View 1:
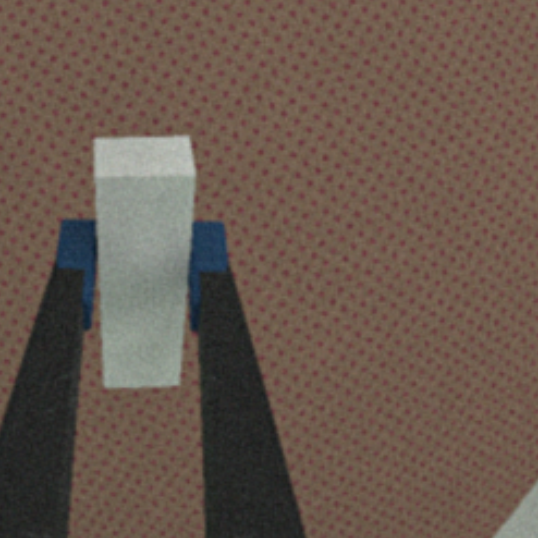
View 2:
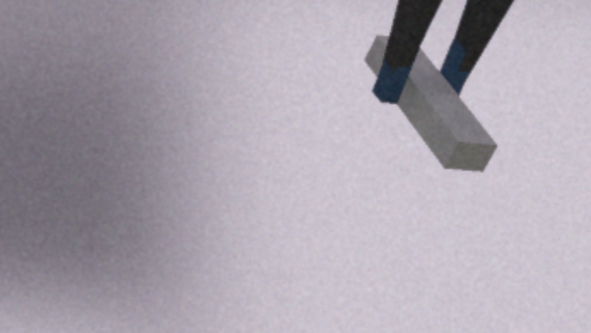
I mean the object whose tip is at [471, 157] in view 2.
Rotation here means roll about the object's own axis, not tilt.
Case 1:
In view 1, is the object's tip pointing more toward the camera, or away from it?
Away

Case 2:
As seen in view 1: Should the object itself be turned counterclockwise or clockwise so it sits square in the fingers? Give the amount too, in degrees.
4 deg clockwise
